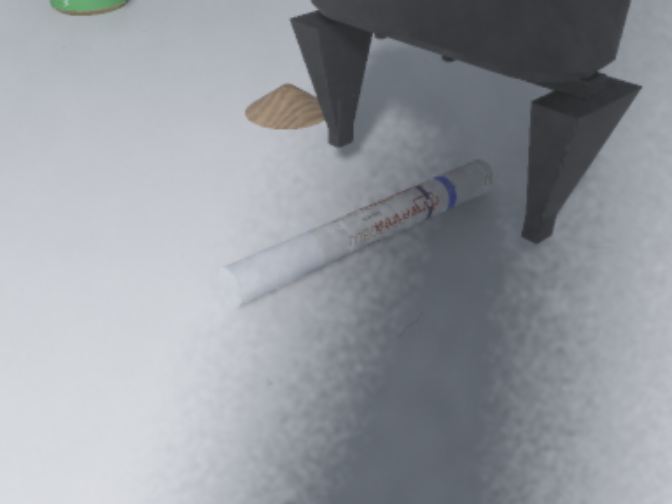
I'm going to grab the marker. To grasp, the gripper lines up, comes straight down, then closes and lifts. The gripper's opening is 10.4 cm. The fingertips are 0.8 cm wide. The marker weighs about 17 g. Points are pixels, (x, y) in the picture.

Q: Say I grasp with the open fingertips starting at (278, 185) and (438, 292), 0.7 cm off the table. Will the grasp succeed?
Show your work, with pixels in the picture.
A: Way in: clear.
The fingers overlap it by 0.9 cm from their tips.
Width at the pads: 1.5 cm
Once gripped, the pads press on it head-on.
Weight: about 17 g
Center of mass: (366, 226), 0.8 cm horizontally from the middle of where it's gripped
The pads can hold that.
Answer: Yes.
